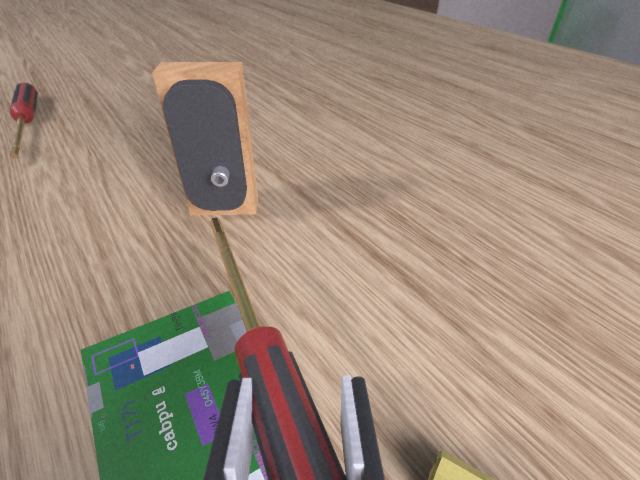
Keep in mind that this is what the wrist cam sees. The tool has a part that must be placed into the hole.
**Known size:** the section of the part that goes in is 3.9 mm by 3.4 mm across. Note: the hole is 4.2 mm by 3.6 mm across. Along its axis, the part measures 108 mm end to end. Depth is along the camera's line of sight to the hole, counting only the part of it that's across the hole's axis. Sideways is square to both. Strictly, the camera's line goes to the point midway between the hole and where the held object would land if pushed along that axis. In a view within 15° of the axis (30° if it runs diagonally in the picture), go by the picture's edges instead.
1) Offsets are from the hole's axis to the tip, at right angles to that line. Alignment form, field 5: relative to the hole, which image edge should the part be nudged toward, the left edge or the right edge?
Left edge
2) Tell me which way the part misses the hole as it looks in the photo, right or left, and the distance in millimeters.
Right, 2.6 millimeters
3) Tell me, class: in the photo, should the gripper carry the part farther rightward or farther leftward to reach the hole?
It should carry it farther leftward.
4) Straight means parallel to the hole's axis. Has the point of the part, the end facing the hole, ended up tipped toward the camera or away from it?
Away from it
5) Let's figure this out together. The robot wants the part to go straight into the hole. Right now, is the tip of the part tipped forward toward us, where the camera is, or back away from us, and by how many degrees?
Back away from us, 12 degrees.
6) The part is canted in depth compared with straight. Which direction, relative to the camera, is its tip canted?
Away from the camera
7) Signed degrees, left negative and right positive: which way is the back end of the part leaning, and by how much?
+18°
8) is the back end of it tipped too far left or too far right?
right
